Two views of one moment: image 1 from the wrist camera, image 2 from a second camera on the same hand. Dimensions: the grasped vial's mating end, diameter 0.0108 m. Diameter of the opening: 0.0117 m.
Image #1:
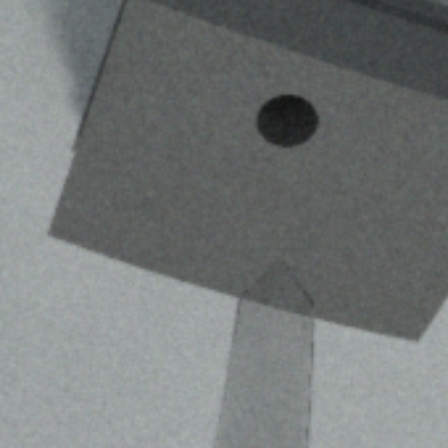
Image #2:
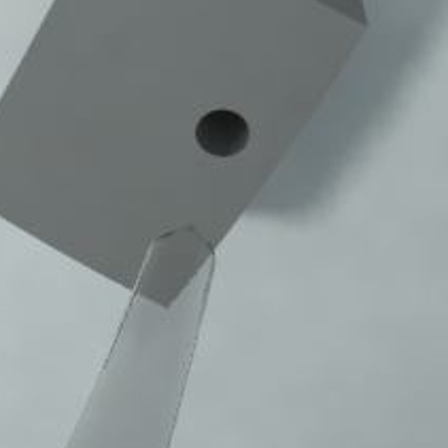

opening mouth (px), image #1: [287, 121]
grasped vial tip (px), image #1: [280, 267]
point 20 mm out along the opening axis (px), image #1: [288, 180]
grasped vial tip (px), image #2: [190, 230]
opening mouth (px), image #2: [222, 133]
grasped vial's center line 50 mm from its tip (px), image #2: [126, 426]
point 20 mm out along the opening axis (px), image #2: [210, 176]
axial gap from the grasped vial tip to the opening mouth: 42 mm
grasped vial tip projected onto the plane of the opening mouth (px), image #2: [219, 127]
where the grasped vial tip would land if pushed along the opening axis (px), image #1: [280, 124]
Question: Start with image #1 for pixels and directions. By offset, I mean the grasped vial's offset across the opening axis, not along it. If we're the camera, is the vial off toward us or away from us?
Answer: away from us
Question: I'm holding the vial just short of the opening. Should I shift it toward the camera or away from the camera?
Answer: I should shift it toward the camera.
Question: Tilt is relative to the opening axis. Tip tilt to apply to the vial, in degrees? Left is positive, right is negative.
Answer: +2.9°
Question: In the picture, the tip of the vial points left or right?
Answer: right
